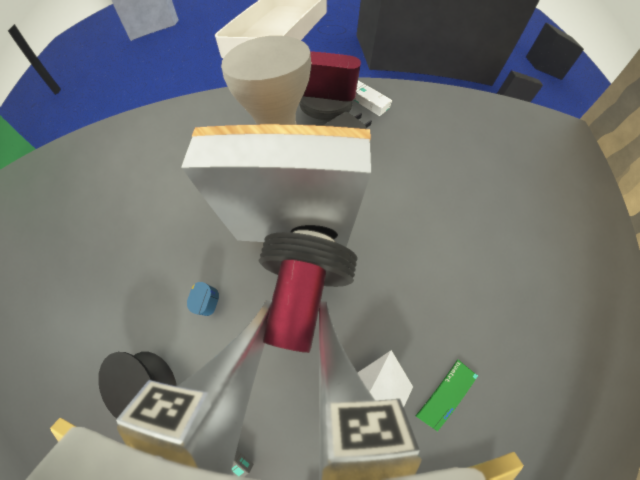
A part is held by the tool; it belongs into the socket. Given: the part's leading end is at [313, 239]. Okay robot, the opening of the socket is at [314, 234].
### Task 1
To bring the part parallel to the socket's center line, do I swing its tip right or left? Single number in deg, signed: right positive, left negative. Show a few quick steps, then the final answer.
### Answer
Tip at [313, 239]
50 mm back along its center line: [294, 325]
If it were straight, that would be at [306, 327]
The difference has a component of 12.9 px left
At about 1.87 px/mm, that's 12.9 / 1.87 = 6.9 mm
Its rear end leans asin(6.9 / 50) = 8° that way, so its tip points right
Final answer: -8

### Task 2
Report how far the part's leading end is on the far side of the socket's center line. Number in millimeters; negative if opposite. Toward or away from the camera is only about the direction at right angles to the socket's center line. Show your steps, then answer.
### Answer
Tip at [313, 239], socket at [314, 234]
Gap along the axis ≈ 4.0 mm
Pushed straight in, it lands at [313, 233]
Its miss has a component of 1.1 px closer to the camera
Scale that way ≈ 0.6 px/mm
Offset = 1.1 / 0.6 = 1.8 mm
Final answer: -1.8

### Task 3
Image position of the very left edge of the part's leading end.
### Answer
[291, 235]

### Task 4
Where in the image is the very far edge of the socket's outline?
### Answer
[313, 241]

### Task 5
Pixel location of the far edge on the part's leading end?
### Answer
[312, 246]

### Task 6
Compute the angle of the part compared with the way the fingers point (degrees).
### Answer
61 deg

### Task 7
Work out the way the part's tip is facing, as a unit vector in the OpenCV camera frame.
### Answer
[0.20, -0.92, 0.33]
